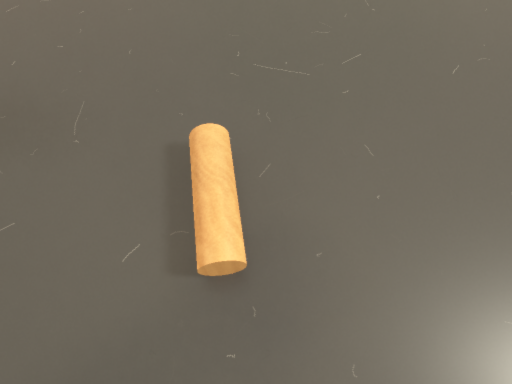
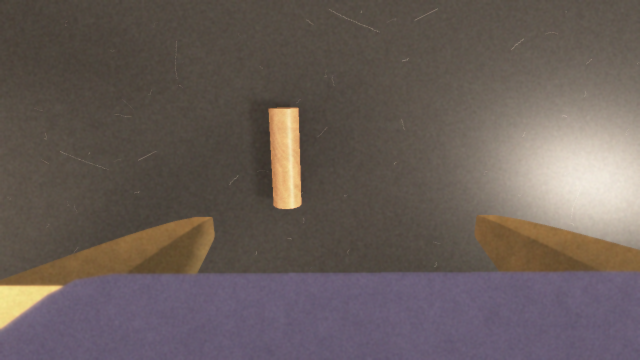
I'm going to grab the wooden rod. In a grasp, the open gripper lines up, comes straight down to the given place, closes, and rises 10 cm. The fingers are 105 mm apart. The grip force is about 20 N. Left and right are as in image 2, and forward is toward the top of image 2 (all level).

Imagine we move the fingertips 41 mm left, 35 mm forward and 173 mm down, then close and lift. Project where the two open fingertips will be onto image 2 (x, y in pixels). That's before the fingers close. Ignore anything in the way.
(225, 112) and (345, 111)

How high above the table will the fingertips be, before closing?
12 mm

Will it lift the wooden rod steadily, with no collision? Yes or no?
Yes
